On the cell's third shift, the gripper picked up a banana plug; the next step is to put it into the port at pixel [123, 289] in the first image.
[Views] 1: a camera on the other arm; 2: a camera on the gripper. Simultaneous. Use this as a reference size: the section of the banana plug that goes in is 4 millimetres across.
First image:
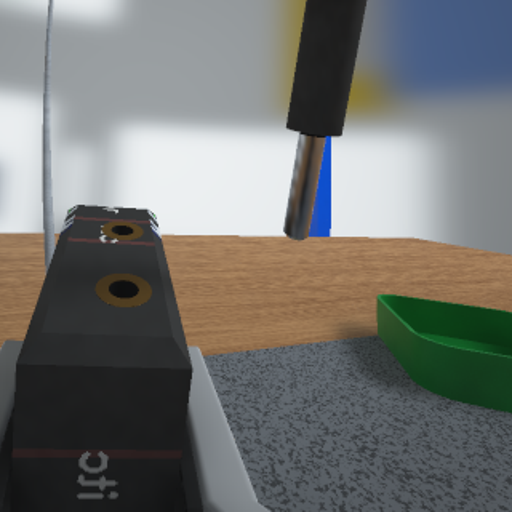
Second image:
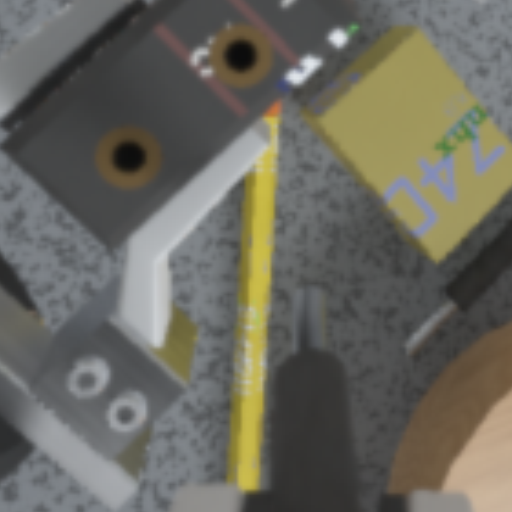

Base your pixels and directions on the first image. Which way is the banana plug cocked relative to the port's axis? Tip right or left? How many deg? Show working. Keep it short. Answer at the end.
Tip at (294, 236)
30 mm back along its center line: (326, 54)
If it were straight, that would be at (326, 54)
The difference has a component of 0.0 px left
At about 7.02 px/mm, that's 0.0 / 7.02 = 0.0 mm
Its rear end leans asin(0.0 / 30) = 0° that way
=> 0°
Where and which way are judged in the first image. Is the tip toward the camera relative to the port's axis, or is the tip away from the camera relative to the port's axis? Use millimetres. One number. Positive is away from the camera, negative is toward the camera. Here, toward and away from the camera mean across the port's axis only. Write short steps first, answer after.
The first image: tip at (294, 236), port at (123, 289)
The second image: tip at (308, 298), port at (128, 157)
Let g be the gap along the axis, d the offset away from the first image's camera, and s the offset to the right in the first image
s ≈ 25.0 mm
In the first image it looks 10.3 mm out along the axis: 0.84 g + 0.53 d - 0.13 s = 10.3
In the second image it looks 6.2 mm out along the axis: 0.38 g - 0.74 d + 0.56 s = 6.2
Solving: g = 7.2 mm, d = 14.2 mm
=> 14.2
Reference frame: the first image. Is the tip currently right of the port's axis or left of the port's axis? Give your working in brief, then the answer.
Tip at (294, 236), port at (123, 289)
Gap along the axis ≈ 7.3 mm
Pushed straight in, it lands at (288, 276)
Its miss has a component of 161.0 px right
Scale that way ≈ 6.44 px/mm
Offset = 161.0 / 6.44 = 25.0 mm
=> Right
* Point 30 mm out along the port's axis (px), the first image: (142, 88)
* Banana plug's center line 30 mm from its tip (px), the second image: (313, 461)
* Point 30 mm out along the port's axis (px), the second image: (69, 265)
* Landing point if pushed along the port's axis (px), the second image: (307, 270)
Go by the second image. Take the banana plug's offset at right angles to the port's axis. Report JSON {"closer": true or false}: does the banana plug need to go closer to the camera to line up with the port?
{"closer": true}
